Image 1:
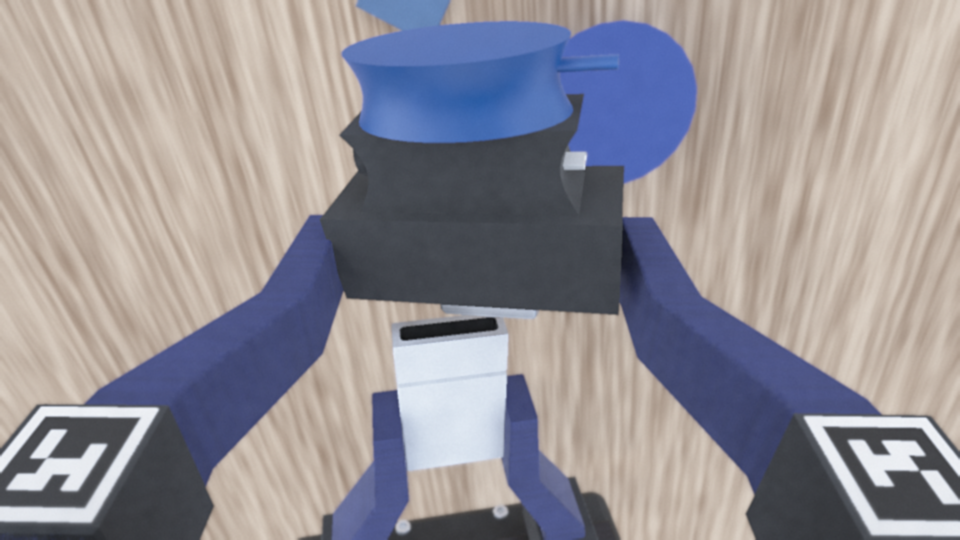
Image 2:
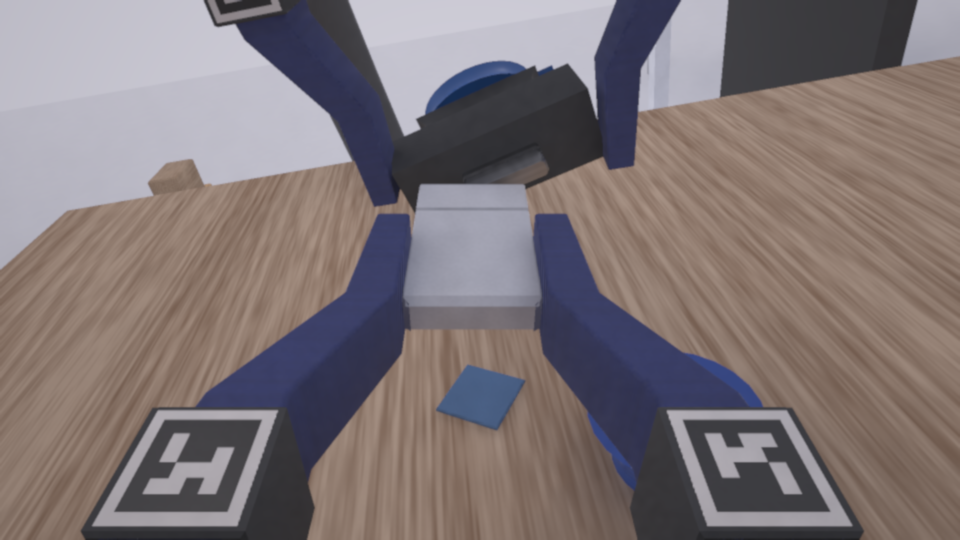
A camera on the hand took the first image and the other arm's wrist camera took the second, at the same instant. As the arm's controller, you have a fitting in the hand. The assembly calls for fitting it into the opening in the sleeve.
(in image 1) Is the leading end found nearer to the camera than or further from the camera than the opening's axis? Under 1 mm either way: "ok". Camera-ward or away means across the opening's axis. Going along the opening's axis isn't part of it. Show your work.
Image 1: leading end at (490, 309), opening at (449, 328)
Image 2: leading end at (508, 183), opening at (472, 199)
Let g be the gap along the axis, d the offset away from image 1's camera, and s the offset to the right in image 1
s ≈ 9.3 mm
In image 1 it looks 3.7 mm out along the axis: 0.76 g + 0.65 d - 0.03 s = 3.7
In image 2 it looks 4.1 mm out along the axis: 0.49 g - 0.86 d + 0.13 s = 4.1
Solving: g = 5.5 mm, d = -0.3 mm
Final answer: ok
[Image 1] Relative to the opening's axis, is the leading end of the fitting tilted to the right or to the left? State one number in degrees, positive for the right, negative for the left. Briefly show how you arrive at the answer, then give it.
Leading end at (490, 309)
50 mm back along its center line: (459, 92)
If it were straight, that would be at (492, 85)
The difference has a component of 34.1 px to the left
At about 5.79 px/mm, that's 34.1 / 5.79 = 5.9 mm
Its rear end leans asin(5.9 / 50) = 7° that way, so its leading end points to the right
Final answer: 7
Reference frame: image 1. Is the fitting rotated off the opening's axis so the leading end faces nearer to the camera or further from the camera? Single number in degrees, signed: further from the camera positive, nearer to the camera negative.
3
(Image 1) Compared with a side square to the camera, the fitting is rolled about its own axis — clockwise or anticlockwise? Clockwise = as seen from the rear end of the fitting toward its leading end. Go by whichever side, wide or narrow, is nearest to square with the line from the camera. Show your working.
Across its leading end, its midline runs from (445, 307) to (537, 312)
Square to the camera, that would run from (443, 316) to (536, 303)
So it's rolled about 17° clockwise
Final answer: clockwise
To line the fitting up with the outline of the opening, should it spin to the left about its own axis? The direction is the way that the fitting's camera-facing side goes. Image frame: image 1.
no
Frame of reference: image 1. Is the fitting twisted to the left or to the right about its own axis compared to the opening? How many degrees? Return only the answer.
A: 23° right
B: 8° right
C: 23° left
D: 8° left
C
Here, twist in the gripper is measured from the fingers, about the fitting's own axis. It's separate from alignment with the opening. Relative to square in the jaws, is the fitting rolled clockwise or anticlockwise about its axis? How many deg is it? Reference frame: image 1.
12° clockwise
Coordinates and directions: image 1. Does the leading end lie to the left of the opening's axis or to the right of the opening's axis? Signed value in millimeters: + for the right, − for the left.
9.3
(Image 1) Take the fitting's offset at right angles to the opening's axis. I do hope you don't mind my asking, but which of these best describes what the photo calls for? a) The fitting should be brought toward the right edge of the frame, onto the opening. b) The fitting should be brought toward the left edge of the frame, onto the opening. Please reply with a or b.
b
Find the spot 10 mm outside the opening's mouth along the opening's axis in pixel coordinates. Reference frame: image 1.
(447, 293)
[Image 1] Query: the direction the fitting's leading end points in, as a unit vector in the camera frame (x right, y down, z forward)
[0.12, 0.80, 0.59]
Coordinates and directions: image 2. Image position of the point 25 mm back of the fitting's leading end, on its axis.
(493, 141)
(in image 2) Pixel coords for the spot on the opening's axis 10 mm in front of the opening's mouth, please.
(472, 180)
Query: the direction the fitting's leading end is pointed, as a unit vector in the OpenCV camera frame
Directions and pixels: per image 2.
[0.12, 0.59, -0.80]
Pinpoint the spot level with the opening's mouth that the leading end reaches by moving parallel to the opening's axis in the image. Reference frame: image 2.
(509, 193)
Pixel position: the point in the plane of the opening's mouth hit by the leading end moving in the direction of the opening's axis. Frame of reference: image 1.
(489, 328)
